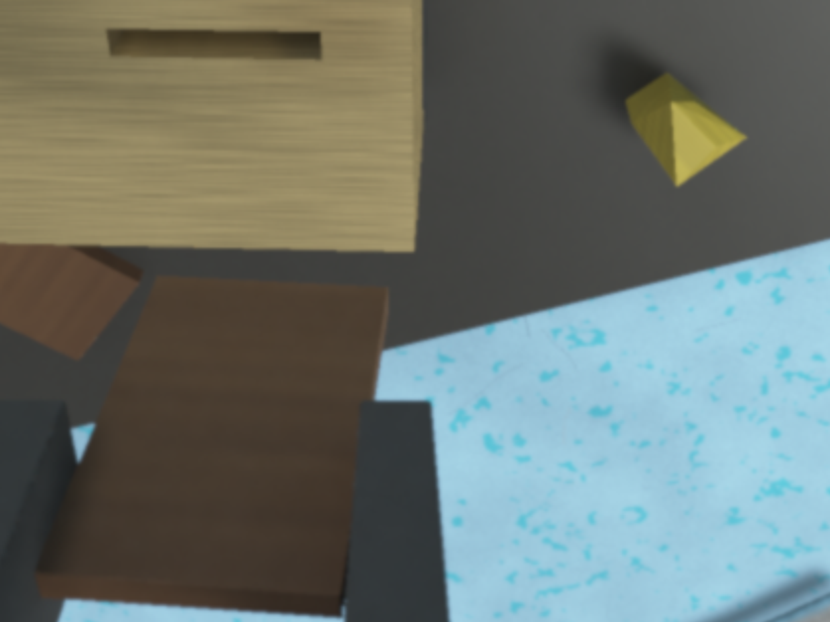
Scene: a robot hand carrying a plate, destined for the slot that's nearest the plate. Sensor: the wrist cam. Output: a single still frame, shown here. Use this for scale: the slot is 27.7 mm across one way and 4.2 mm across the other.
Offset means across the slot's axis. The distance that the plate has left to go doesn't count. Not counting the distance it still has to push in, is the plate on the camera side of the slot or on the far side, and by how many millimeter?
On the far side, 15 mm.
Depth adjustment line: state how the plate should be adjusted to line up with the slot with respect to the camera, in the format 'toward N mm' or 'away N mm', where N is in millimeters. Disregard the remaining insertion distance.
toward 15 mm
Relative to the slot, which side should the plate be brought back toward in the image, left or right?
Left
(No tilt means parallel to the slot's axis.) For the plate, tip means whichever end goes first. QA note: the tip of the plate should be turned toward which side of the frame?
Left
